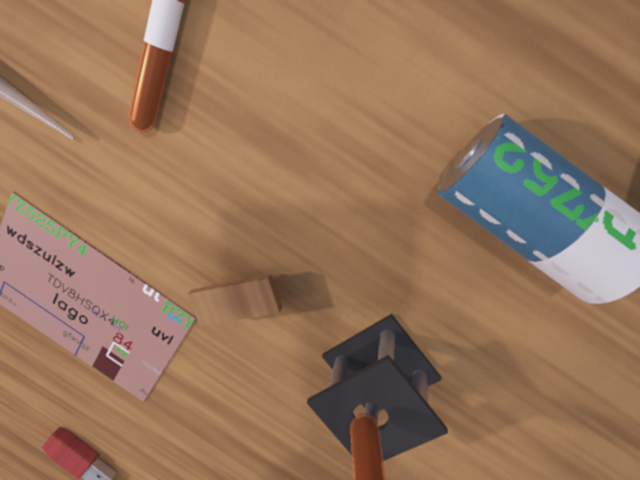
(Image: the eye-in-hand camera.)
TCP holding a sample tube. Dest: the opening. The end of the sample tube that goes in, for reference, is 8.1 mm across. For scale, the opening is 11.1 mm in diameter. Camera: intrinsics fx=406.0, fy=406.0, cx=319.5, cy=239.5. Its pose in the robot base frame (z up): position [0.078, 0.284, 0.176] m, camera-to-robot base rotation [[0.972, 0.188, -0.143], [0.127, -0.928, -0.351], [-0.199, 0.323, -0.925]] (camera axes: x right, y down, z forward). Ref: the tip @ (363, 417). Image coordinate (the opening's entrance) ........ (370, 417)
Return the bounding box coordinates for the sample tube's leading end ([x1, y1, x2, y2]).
[357, 412, 369, 421]
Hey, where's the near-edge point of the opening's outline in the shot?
(372, 403)
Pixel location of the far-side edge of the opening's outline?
(368, 431)
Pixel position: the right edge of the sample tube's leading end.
(369, 417)
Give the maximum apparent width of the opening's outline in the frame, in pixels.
37 px
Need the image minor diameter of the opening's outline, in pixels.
28 px
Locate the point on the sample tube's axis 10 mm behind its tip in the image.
(366, 447)
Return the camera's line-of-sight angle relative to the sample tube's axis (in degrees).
48.4°
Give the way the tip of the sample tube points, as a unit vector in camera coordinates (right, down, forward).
[0.02, -0.42, 0.91]
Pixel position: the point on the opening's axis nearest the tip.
(369, 430)
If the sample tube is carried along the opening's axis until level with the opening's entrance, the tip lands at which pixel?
(365, 405)
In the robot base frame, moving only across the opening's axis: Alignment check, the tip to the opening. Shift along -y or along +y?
-y
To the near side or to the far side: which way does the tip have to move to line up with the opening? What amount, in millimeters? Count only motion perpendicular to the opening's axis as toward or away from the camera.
Far side, 4 mm
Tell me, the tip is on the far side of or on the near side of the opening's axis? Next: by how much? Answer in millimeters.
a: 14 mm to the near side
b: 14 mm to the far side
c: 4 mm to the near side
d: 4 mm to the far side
c
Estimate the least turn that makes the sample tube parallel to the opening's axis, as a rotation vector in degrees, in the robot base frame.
[-4, -11, 0]
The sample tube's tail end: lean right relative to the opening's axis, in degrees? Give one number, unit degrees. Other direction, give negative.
10.6
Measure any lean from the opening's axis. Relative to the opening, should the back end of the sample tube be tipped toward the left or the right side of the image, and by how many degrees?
Toward the left side, 10.6 degrees
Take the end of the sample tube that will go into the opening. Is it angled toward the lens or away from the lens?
Toward the lens
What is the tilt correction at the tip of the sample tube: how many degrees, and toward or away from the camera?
4.9° away from the camera
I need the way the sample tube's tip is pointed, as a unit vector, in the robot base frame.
[-0.19, 0.07, -0.98]
